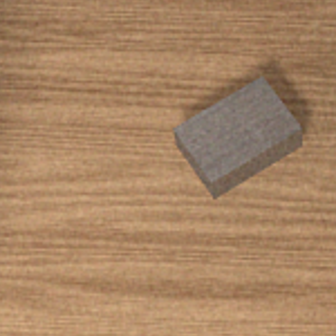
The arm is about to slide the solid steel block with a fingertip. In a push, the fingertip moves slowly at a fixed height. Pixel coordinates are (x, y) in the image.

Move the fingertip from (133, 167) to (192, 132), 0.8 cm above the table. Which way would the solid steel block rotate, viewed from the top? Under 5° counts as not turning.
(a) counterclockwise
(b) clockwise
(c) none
b
